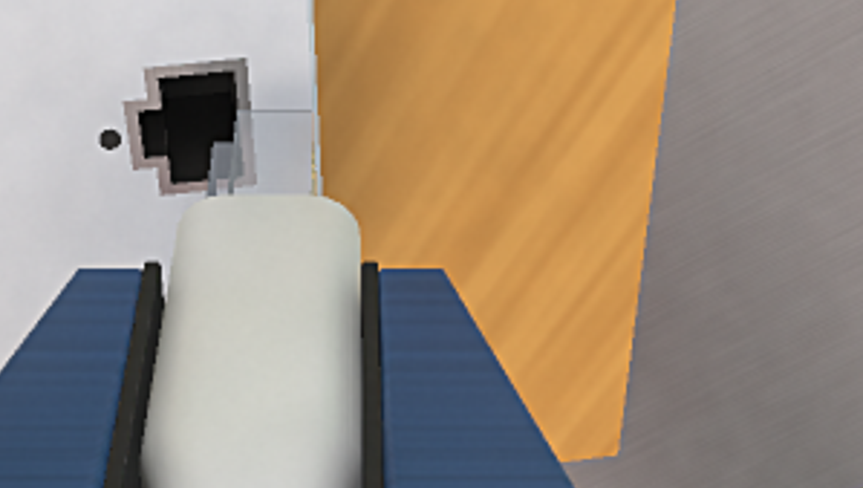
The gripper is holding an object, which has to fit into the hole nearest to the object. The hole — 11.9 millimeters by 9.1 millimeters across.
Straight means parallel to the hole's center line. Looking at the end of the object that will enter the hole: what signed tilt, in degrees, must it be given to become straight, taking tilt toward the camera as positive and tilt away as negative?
3°

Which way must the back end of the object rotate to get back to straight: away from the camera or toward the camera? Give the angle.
Away from the camera, 3°

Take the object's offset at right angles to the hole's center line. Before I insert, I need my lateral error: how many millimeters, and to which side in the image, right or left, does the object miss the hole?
6.2 mm, right

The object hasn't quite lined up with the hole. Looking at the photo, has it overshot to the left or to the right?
It has overshot to the right.

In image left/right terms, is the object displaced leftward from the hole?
No

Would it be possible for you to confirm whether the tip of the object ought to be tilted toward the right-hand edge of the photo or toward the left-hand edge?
It ought to be tilted toward the left-hand edge.
